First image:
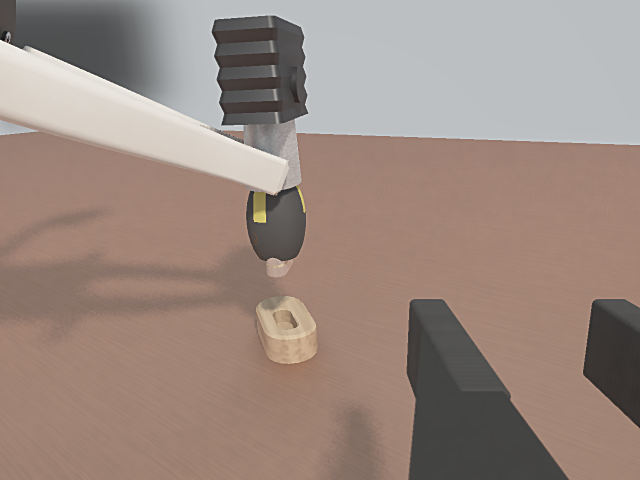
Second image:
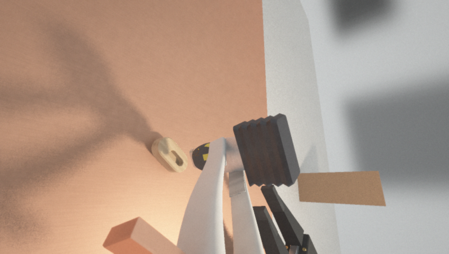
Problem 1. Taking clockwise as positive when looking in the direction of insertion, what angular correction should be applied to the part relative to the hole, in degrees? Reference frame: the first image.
-26°

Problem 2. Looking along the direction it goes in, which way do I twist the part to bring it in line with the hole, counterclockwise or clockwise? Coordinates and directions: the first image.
Twist it 26° counterclockwise.

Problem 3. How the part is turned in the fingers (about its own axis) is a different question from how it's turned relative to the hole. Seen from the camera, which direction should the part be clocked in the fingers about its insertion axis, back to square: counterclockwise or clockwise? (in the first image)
counterclockwise

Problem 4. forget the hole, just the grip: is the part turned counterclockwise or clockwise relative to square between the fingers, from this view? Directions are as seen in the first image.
clockwise

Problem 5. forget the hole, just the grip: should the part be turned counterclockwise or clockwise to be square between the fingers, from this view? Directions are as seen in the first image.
counterclockwise

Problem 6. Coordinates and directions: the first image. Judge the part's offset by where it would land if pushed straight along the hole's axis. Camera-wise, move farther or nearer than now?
Farther

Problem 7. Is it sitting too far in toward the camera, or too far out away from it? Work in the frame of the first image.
Too far in toward the camera
